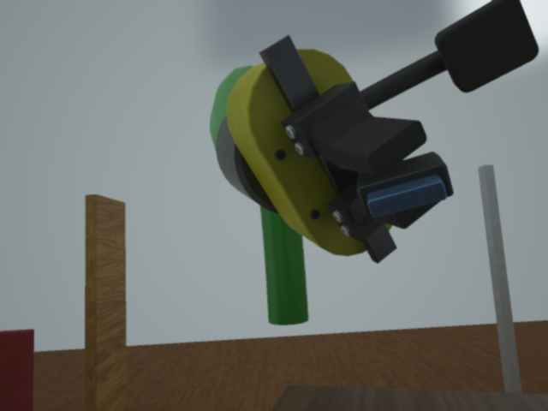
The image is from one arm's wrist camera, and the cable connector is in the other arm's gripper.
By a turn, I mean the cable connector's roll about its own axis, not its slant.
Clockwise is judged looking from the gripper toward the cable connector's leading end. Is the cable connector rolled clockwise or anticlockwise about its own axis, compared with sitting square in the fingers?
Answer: anticlockwise
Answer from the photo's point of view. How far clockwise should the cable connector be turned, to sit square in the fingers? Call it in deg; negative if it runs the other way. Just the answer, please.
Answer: -7
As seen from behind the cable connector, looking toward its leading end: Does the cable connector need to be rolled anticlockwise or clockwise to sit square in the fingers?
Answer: clockwise
